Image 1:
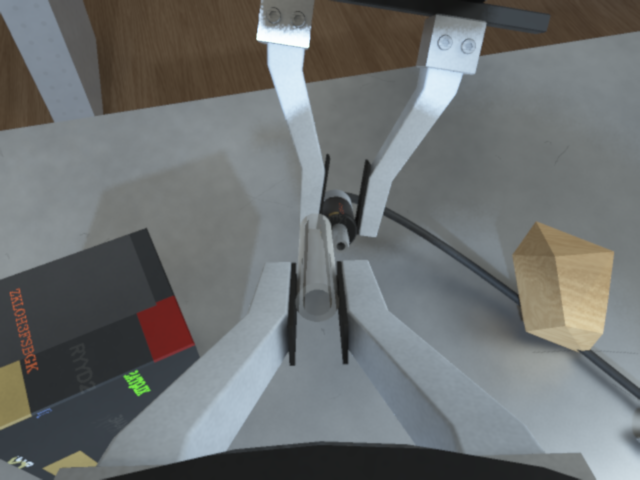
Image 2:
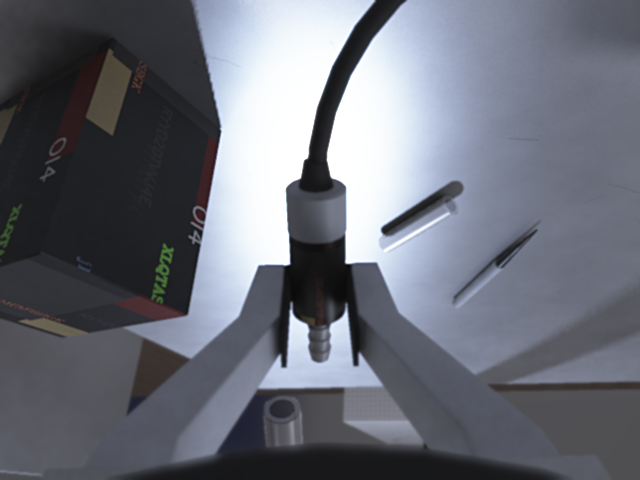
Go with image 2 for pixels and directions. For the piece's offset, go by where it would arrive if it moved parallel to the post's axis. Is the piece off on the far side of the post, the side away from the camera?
No
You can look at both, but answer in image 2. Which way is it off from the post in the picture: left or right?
Left
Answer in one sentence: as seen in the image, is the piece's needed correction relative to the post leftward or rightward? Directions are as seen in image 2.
Its needed correction is rightward.
